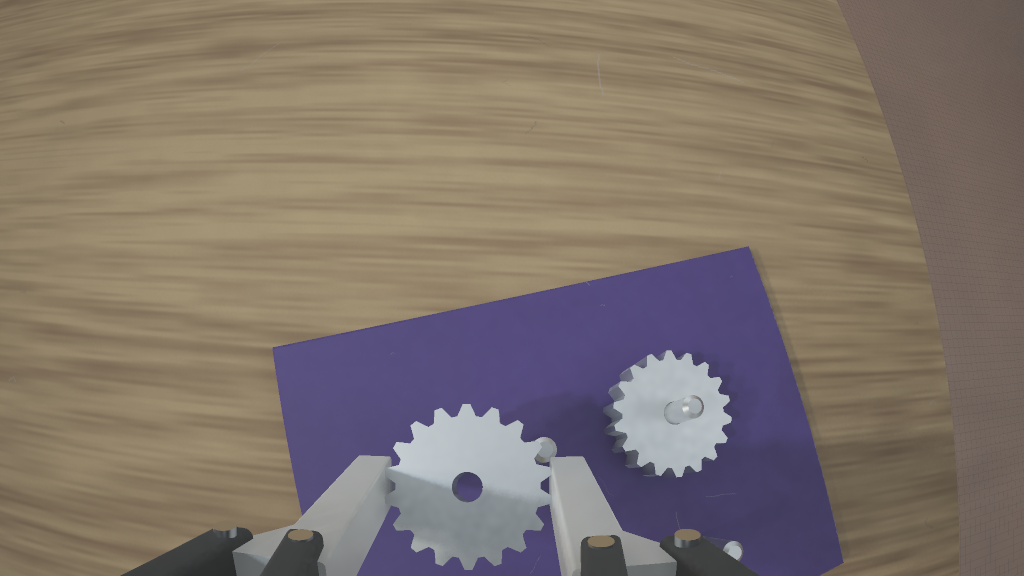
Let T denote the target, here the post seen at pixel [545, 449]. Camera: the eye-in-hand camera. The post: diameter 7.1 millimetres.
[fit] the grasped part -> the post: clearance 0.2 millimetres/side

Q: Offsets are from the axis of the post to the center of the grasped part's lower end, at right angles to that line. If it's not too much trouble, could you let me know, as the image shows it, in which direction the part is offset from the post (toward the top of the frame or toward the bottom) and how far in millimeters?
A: Toward the bottom of the frame, 10.3 mm

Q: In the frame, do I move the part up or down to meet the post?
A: up

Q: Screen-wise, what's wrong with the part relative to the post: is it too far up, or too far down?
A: It's too far down on the screen.

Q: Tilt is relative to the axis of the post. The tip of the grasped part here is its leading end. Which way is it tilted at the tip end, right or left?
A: right

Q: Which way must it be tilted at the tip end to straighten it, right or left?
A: left

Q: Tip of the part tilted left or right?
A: Right

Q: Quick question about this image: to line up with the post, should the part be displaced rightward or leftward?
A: It should be displaced rightward.

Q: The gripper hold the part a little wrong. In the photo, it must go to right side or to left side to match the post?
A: Right side

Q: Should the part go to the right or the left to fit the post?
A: It should go to the right.
